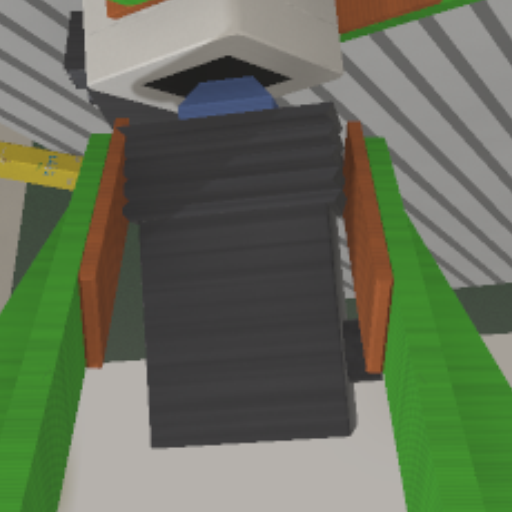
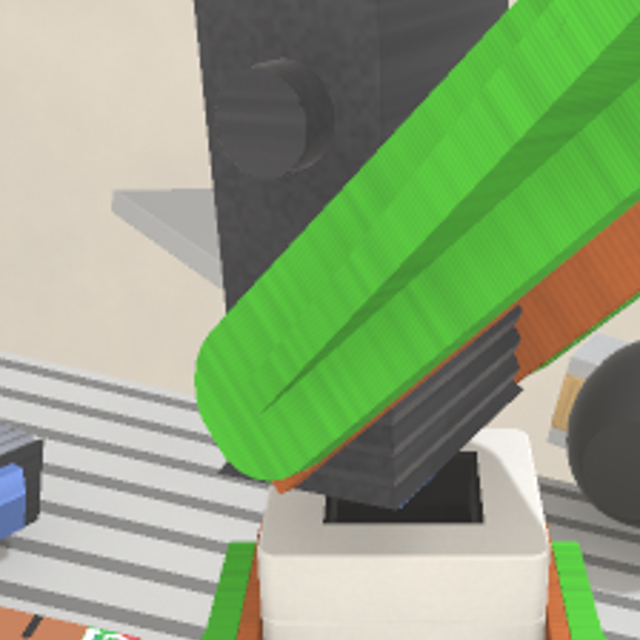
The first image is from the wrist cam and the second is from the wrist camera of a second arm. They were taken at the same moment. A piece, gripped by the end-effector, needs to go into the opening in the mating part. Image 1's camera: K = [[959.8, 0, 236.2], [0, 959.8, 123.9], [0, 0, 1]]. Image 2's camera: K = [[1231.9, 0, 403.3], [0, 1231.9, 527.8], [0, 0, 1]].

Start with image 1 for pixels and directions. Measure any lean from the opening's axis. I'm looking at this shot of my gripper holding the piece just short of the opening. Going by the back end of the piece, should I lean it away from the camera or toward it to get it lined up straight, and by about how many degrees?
Toward the camera, 3°
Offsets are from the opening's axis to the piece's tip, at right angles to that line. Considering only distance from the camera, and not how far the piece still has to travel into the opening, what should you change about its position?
Move it closer to the camera
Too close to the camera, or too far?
Too far.
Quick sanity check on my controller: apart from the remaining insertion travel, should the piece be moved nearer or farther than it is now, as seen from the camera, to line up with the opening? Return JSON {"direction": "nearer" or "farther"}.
{"direction": "nearer"}
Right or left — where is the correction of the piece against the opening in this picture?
Left
